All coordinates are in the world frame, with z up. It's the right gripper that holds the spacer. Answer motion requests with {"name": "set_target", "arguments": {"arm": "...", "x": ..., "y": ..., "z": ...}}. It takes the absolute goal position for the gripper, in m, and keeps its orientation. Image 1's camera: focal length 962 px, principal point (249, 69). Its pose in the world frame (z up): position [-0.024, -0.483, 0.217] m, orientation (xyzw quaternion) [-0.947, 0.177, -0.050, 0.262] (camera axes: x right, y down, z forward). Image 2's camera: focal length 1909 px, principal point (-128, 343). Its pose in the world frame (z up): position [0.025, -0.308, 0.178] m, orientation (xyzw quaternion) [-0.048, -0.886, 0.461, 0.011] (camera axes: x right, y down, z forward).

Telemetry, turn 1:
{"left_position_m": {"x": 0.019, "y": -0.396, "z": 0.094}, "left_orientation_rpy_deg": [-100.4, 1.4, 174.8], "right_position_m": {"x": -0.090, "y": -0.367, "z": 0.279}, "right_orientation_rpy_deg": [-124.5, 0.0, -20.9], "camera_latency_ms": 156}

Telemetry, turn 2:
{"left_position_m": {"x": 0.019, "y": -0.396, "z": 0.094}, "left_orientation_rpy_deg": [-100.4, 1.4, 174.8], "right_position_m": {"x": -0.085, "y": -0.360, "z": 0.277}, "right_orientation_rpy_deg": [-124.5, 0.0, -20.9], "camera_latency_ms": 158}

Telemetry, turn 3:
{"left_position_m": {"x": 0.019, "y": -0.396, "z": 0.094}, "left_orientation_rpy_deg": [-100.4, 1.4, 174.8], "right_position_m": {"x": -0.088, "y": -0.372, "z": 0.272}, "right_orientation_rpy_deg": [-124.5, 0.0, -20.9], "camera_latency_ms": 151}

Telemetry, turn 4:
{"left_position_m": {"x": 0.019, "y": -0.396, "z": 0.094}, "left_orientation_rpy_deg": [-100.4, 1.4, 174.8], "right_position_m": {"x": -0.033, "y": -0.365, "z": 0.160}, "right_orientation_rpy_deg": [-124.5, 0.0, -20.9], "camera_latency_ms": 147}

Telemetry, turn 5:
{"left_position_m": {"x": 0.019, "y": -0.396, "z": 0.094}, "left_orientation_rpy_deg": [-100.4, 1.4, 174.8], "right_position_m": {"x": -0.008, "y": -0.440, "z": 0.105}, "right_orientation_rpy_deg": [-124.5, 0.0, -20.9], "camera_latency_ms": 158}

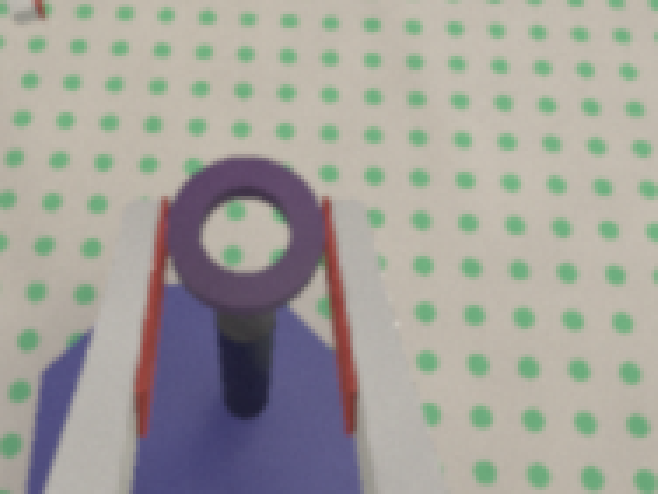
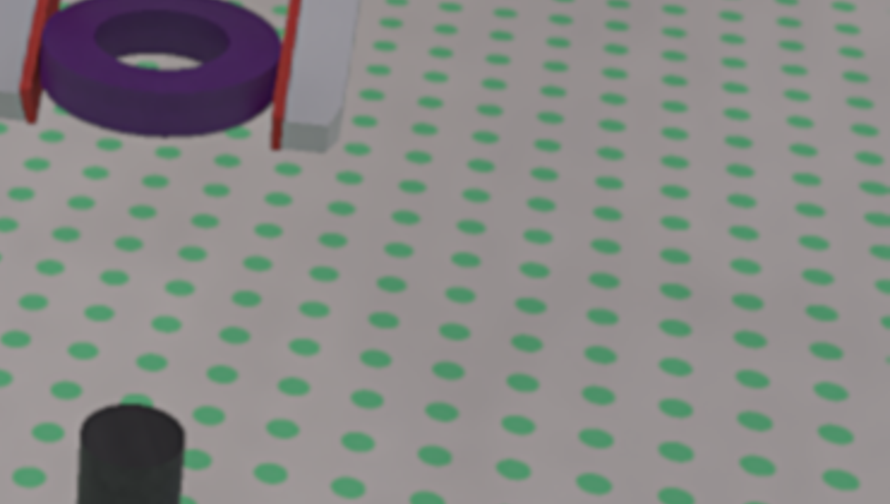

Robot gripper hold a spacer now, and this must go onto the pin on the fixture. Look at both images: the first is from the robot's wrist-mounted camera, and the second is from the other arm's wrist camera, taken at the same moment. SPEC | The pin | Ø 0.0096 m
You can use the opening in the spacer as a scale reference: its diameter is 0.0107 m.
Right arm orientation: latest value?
[-124.5, 0.0, -20.9]

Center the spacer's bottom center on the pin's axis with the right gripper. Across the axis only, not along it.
{"name": "set_target", "arguments": {"arm": "right", "x": -0.007, "y": -0.438, "z": 0.105}}

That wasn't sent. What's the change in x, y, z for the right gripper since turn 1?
{"x": 0.082, "y": -0.073, "z": -0.174}

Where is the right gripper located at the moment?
{"x": -0.008, "y": -0.440, "z": 0.105}
